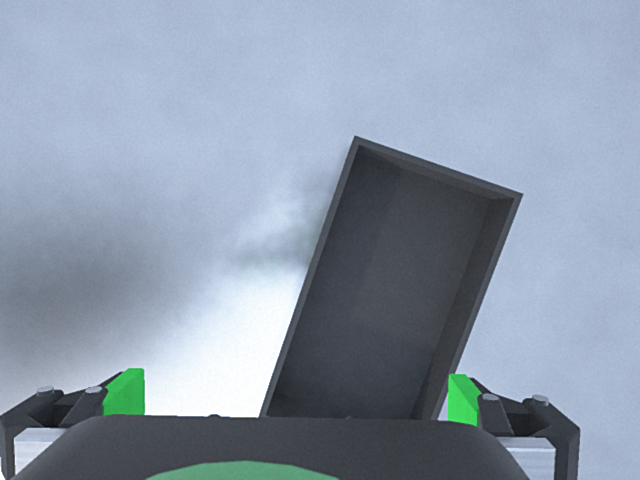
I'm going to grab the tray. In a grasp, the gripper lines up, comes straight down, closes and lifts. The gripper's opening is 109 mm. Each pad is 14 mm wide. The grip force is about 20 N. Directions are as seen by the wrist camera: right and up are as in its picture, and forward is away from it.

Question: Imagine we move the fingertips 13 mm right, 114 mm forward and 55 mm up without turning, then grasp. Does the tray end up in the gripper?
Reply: Yes
